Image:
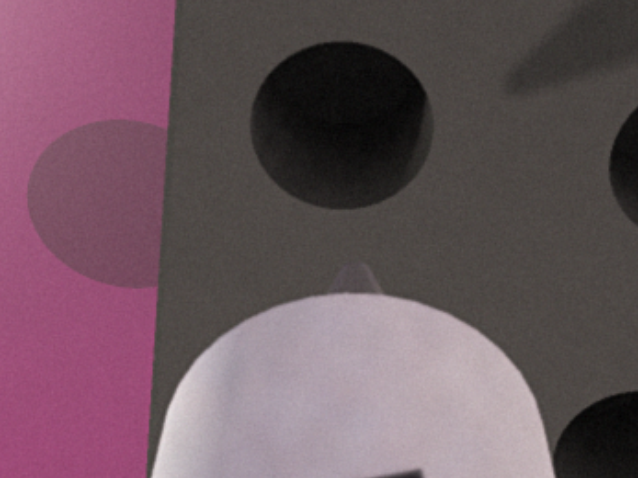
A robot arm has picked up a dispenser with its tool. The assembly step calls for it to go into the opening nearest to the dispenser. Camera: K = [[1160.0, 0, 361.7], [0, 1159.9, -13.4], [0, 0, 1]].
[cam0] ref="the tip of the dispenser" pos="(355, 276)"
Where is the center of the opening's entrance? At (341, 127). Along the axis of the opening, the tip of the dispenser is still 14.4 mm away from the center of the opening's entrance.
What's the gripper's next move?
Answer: Shift the dispenser 1.4 mm left and 5.0 mm toward the camera. Then guide it straight in.
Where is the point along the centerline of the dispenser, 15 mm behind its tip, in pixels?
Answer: (354, 417)
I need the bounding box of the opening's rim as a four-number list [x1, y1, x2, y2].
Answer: [250, 41, 433, 209]
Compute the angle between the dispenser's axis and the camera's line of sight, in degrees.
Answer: 32.5°
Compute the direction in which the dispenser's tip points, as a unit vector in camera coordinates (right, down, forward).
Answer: [0.00, -0.32, 0.95]
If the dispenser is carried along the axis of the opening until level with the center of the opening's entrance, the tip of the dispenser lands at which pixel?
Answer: (357, 183)
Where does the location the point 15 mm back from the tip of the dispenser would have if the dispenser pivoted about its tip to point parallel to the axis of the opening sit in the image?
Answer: (352, 413)
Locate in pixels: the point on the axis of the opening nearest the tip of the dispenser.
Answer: (337, 213)
